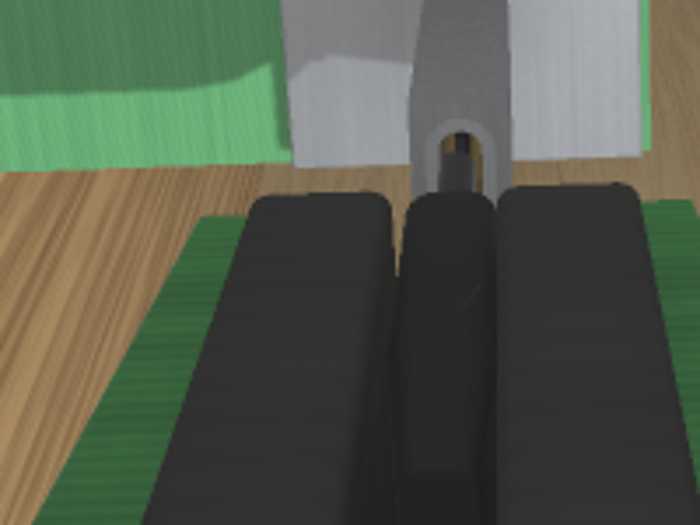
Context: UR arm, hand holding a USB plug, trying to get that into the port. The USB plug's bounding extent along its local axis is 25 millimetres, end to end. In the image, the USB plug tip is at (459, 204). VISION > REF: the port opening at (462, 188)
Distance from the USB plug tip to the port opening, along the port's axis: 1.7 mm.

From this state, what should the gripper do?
It's lined up and straight, so push it straight in.
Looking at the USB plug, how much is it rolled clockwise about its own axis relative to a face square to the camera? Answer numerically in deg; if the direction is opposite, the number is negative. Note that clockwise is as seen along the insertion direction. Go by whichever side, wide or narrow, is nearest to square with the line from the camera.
-5
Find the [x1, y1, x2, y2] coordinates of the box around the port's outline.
[438, 131, 485, 244]
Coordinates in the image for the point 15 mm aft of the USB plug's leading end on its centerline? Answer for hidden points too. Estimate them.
(449, 376)
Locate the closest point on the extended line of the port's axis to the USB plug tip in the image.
(461, 204)
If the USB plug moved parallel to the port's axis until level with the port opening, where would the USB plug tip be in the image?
(459, 188)
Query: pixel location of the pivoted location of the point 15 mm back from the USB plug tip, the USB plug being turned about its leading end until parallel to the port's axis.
(449, 376)
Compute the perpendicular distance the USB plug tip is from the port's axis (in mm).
0.2
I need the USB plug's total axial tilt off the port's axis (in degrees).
0
